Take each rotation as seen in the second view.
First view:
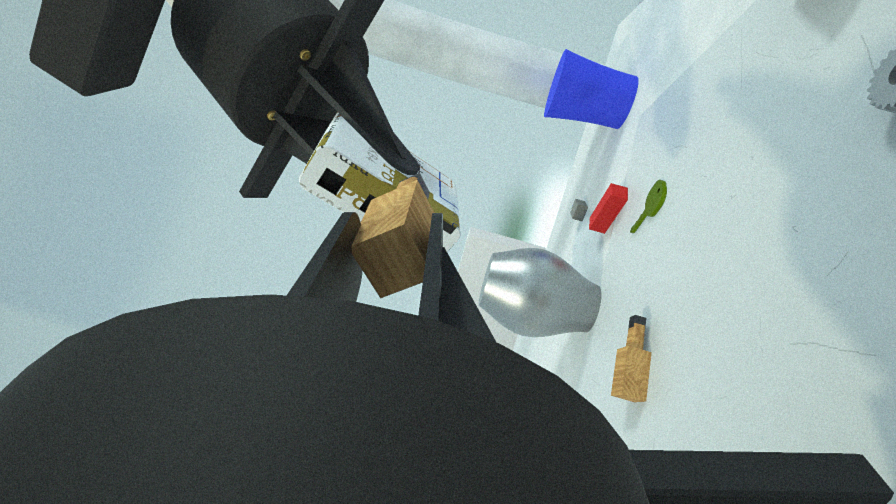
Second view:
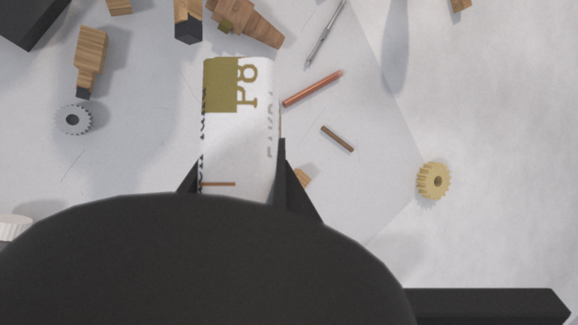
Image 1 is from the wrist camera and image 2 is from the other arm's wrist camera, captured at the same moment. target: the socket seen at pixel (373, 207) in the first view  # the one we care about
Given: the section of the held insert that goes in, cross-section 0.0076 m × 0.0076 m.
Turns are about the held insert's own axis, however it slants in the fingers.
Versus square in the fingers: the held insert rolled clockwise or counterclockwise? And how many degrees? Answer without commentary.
Clockwise, 25°

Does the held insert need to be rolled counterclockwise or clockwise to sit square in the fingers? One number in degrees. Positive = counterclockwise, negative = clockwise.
25
